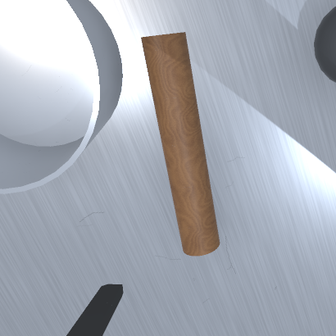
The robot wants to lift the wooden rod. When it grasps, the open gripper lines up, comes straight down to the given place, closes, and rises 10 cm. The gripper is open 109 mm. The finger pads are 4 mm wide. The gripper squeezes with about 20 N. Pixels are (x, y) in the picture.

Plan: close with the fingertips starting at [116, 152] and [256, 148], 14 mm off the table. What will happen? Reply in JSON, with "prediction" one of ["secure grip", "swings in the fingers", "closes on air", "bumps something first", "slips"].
{"prediction": "secure grip"}
